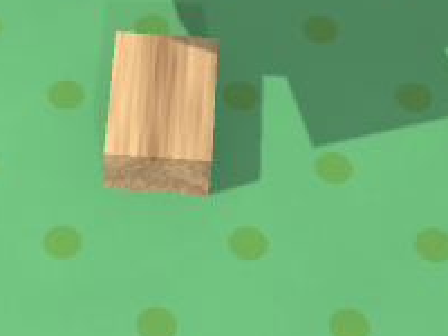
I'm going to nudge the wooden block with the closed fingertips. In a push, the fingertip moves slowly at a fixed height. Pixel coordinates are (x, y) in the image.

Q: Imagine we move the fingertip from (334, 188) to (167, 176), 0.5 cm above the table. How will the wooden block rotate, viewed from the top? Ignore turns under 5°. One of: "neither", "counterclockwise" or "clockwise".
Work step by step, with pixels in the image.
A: In the image, it goes mostly left.
The center of mass is at (161, 112).
The push's line passes below the center of mass.
Pushing left, below the center of mass, turns it clockwise.
Answer: clockwise
